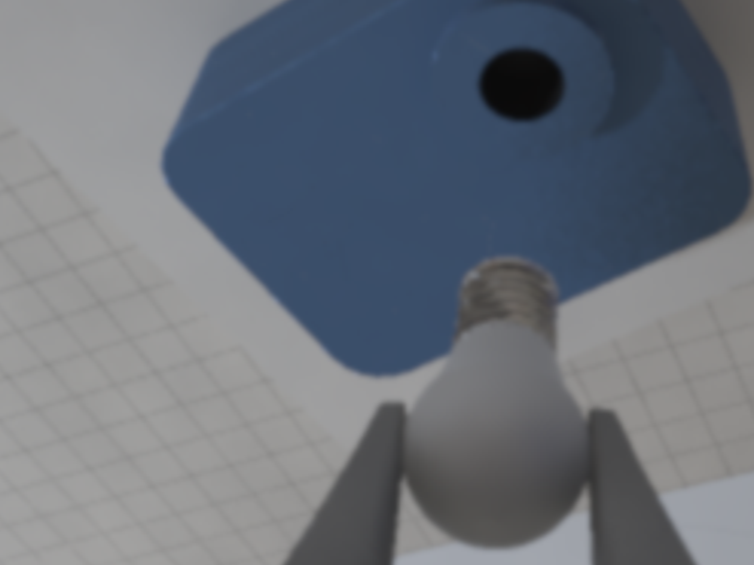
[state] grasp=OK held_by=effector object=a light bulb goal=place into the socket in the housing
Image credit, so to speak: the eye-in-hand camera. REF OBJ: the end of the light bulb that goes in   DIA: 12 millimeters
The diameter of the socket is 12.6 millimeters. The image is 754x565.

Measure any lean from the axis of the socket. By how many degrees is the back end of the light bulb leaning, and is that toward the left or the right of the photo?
2°, toward the left.

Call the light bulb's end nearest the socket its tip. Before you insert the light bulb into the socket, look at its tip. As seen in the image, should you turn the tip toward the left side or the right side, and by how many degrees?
The left side, 2 degrees

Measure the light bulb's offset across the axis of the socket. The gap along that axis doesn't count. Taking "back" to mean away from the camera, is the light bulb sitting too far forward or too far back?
too far back

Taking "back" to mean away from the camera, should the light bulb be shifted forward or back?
forward

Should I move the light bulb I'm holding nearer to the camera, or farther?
I should move it nearer.
